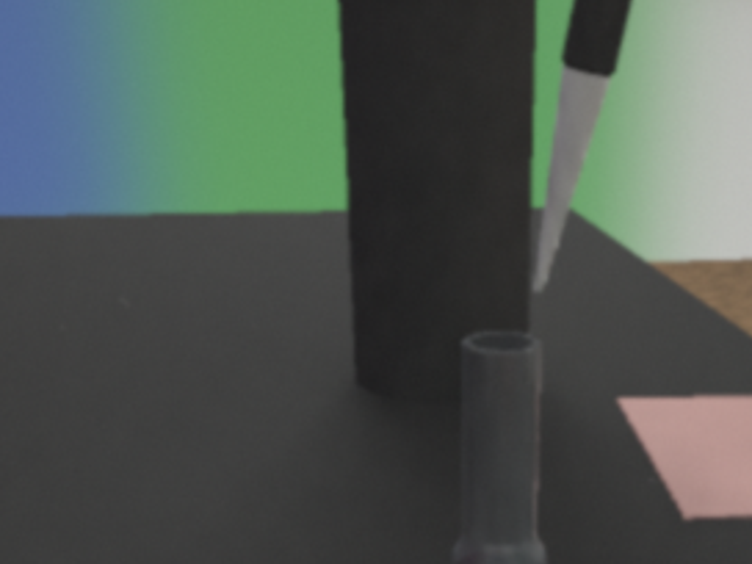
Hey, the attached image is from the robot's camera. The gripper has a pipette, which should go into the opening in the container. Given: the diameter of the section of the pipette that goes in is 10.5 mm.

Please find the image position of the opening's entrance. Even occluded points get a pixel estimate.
[502, 341]

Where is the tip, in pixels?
[538, 290]

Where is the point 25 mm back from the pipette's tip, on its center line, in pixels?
[562, 179]

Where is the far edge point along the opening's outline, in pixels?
[502, 332]

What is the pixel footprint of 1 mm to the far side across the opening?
1.2

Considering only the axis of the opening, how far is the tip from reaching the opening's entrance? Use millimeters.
13.0 mm

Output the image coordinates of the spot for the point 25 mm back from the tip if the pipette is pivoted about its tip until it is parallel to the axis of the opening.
[541, 175]

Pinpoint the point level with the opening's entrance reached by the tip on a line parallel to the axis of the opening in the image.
[536, 346]

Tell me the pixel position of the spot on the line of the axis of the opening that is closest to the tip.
[502, 286]

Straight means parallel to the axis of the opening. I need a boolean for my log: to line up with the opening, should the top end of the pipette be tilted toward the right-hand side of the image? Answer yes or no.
no

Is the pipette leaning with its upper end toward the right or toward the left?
Its upper end is leaning toward the right.

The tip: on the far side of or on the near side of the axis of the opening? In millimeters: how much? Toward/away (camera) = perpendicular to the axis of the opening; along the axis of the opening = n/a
Hard to tell from this view: probably between 9.0 mm to the near side and 1.0 mm to the far side. I'd look again from closer, or from another side.

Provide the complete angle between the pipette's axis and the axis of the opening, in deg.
11
